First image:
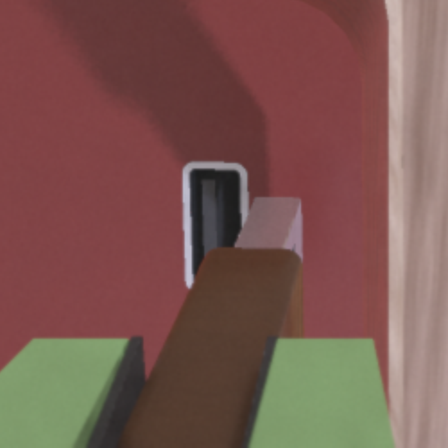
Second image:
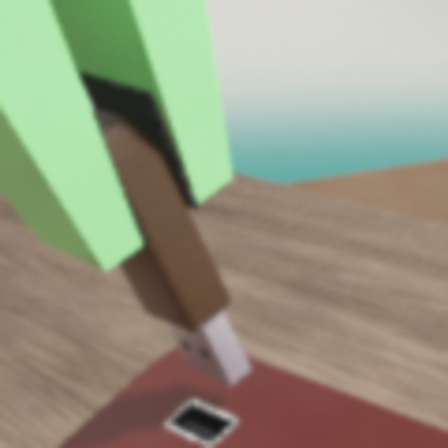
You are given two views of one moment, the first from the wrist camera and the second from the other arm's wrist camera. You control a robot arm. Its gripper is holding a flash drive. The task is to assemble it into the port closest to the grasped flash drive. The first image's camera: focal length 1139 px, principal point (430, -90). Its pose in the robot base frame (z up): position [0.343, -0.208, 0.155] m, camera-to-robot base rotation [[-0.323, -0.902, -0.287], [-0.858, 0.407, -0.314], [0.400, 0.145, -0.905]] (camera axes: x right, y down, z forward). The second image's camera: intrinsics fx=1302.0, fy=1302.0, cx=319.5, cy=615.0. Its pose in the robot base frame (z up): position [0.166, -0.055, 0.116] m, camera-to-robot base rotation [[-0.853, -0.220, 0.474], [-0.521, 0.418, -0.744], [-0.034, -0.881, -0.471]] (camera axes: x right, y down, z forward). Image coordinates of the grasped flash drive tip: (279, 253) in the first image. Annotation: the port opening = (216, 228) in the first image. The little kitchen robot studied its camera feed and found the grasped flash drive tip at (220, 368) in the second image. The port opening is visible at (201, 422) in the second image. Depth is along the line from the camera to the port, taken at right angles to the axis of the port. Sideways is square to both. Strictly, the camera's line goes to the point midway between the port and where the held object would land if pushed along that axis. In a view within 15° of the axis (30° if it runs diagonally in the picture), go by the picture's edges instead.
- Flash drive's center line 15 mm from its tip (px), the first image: (249, 342)
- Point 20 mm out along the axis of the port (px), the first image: (155, 331)
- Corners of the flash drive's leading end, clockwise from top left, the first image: (254, 195), (301, 196), (304, 311), (258, 310)
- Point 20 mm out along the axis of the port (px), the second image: (139, 324)
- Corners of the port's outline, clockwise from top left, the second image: (168, 423), (191, 402), (235, 422), (211, 444)
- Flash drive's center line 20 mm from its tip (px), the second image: (166, 263)
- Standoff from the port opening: 5.0 mm
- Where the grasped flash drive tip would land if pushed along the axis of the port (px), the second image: (234, 392)
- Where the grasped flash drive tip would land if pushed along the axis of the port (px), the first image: (289, 231)
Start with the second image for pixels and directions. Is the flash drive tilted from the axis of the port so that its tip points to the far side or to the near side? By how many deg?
2° to the far side
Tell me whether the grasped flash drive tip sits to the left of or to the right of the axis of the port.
Right
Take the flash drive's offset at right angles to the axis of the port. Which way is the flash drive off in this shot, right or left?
It's off to the right.
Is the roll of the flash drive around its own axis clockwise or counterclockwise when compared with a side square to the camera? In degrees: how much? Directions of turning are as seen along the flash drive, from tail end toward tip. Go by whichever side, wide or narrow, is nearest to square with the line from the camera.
23° counterclockwise
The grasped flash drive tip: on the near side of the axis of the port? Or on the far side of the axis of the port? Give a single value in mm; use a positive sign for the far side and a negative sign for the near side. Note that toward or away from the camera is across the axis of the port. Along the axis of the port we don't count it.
+2.6
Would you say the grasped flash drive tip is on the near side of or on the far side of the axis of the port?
Far side
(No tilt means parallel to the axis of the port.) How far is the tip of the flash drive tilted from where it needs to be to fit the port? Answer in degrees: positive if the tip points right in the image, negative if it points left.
-3°
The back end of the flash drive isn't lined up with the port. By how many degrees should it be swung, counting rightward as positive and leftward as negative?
-3°
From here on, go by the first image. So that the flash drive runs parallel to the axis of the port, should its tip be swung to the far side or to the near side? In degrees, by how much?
1° to the far side
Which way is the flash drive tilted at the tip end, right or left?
Left
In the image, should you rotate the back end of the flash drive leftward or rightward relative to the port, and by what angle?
Leftward, 3°
